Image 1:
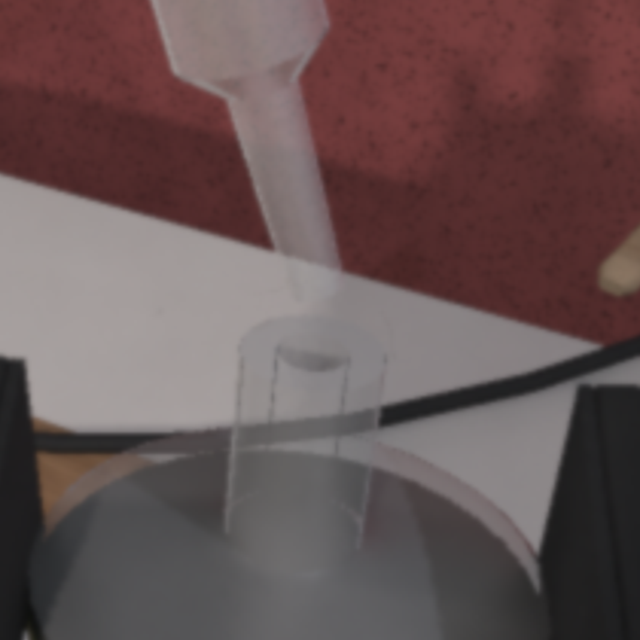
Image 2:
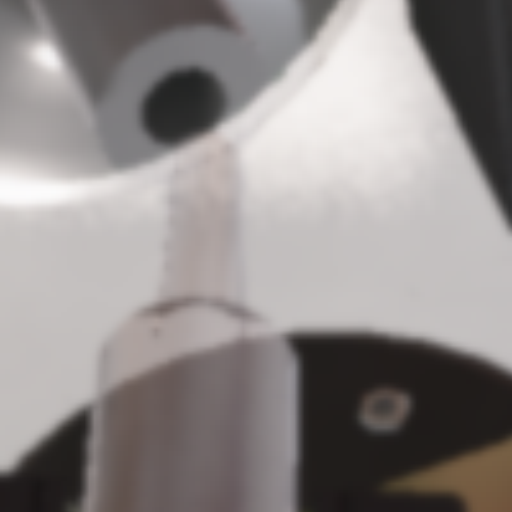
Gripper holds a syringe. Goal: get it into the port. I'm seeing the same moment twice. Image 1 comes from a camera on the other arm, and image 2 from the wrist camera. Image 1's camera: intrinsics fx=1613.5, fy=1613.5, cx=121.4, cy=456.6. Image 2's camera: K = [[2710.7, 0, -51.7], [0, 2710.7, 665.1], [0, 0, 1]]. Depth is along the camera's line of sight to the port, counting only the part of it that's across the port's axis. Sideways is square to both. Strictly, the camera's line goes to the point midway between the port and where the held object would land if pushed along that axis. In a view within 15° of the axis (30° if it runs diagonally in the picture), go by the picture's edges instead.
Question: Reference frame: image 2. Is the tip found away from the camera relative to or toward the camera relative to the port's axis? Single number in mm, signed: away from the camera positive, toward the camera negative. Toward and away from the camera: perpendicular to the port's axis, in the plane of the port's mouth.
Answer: 0.0
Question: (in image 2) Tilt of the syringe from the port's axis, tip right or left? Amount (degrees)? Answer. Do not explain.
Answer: Right, 19°
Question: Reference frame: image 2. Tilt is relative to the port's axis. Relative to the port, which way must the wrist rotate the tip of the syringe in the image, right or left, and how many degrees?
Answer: Left, 19 degrees
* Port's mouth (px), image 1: (313, 351)
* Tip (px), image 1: (317, 287)
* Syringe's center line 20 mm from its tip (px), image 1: (251, 49)
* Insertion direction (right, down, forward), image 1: [-0.03, 0.81, 0.58]
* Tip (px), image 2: (207, 159)
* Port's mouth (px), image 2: (183, 107)
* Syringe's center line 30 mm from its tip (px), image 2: (190, 490)
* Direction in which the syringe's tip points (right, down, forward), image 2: [0.10, -0.74, 0.66]
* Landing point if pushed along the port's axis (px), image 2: (180, 109)
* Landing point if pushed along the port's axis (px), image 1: (310, 352)
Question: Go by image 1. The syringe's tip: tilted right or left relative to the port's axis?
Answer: Right
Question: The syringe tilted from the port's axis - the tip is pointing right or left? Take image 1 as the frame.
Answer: Right
